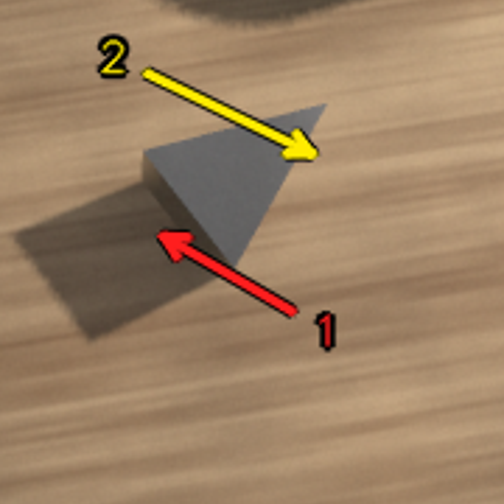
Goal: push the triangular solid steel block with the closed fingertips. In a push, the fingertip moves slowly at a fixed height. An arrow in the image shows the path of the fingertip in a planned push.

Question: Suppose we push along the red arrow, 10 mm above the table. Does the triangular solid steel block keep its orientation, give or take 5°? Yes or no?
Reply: No
